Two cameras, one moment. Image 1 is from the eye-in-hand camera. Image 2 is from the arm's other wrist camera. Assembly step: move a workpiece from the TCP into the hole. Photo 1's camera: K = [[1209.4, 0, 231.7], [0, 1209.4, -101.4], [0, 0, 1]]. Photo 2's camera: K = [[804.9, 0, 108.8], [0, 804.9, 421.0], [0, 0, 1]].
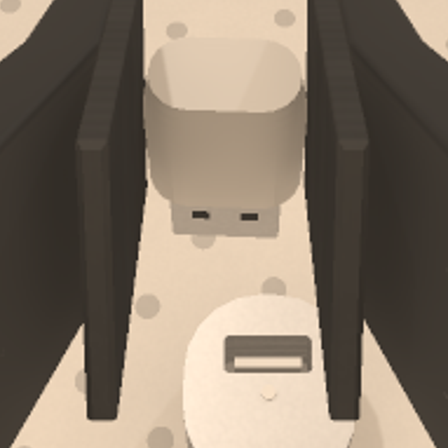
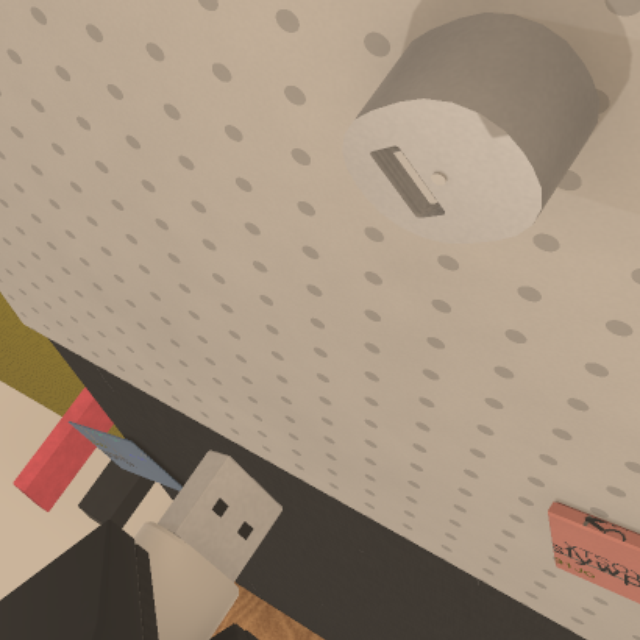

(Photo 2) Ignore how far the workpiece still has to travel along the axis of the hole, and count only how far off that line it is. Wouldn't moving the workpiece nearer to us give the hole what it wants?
Yes

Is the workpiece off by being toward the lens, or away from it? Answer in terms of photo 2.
Away from the lens, 3.5 mm.

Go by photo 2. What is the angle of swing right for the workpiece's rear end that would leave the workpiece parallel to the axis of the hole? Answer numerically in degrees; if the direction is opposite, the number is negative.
0.0

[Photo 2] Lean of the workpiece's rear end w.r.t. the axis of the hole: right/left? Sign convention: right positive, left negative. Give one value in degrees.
0.0
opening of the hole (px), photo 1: (267, 353)
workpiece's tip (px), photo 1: (226, 218)
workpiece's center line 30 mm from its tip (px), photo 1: (225, 85)
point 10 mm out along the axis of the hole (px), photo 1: (269, 329)
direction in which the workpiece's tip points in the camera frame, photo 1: [0.00, 0.63, 0.78]
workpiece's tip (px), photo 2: (247, 478)
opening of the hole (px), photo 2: (407, 183)
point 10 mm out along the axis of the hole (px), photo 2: (369, 238)
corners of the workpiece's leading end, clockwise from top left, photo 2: (208, 448), (229, 455), (284, 508), (262, 500)
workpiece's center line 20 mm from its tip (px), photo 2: (157, 608)
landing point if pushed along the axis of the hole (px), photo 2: (428, 214)
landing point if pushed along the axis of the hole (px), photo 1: (227, 352)
